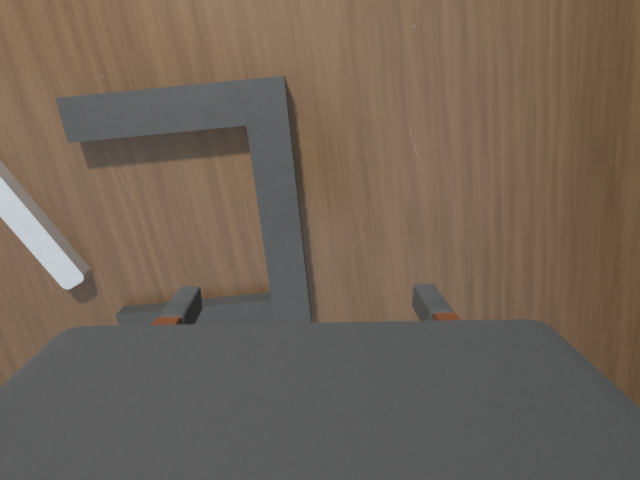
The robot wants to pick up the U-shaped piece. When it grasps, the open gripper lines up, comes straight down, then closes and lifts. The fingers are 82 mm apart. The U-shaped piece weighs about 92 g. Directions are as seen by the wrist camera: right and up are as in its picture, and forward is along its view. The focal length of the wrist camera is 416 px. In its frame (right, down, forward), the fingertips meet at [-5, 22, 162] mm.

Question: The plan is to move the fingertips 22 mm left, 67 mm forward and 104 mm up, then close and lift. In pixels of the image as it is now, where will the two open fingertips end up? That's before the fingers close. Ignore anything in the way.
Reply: [197, 90] and [346, 90]

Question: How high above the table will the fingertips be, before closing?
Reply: 8 mm

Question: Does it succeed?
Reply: No

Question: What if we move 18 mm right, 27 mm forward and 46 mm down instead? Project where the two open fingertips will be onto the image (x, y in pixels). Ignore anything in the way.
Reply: [258, 390] and [438, 386]

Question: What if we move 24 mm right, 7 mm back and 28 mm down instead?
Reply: [260, 375] and [479, 371]

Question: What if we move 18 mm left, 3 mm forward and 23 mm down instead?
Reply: [158, 354] and [365, 351]

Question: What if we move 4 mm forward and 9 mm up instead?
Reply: [204, 274] and [410, 272]
